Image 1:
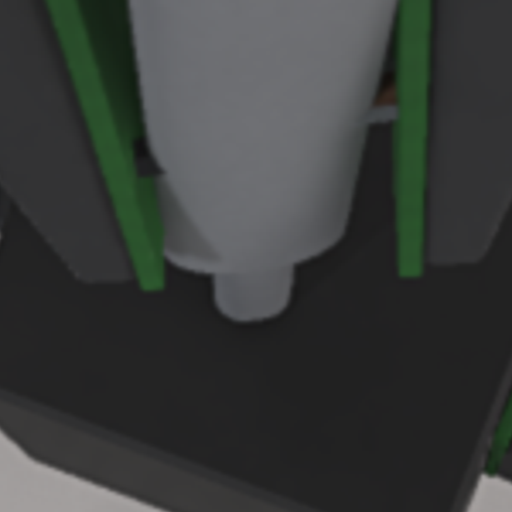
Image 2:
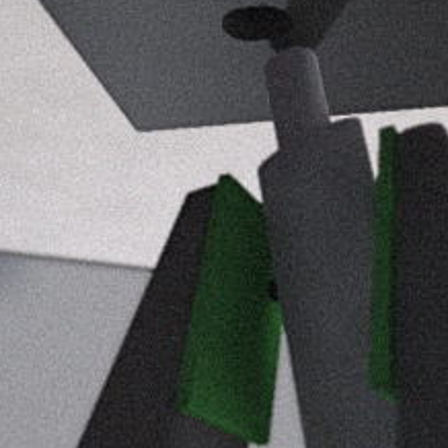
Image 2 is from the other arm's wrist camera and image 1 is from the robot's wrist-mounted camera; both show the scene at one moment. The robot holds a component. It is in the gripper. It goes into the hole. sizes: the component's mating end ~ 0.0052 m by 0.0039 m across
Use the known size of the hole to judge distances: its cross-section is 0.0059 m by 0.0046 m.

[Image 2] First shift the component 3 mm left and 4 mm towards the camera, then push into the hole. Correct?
Not yet. Tilt the component's rear end 8° left and 2° away from the camera, pivoting on its tip. Roll it 33° clockwise, as seen from its rear end. Then make that move, and slide it straight in.

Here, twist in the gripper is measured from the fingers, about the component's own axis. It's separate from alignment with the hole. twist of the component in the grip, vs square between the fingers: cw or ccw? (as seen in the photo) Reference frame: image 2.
ccw

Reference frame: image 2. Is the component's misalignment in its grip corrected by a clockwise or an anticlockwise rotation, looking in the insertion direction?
Clockwise
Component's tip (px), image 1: [252, 292]
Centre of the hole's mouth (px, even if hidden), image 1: [248, 231]
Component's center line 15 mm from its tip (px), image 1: [257, 184]
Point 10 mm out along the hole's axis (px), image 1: [228, 149]
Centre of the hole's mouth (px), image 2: [256, 24]
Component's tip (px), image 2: [289, 63]
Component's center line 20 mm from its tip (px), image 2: [332, 272]
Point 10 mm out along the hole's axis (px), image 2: [258, 130]
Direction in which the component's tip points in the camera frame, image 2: [-0.19, -0.93, 0.33]
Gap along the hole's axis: 1 mm
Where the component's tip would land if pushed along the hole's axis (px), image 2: [289, 52]
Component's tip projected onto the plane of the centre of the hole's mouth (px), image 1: [254, 299]

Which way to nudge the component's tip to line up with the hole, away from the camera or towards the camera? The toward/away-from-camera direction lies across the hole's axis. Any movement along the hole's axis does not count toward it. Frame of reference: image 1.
Away

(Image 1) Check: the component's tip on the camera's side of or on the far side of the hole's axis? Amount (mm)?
5 mm to the camera's side
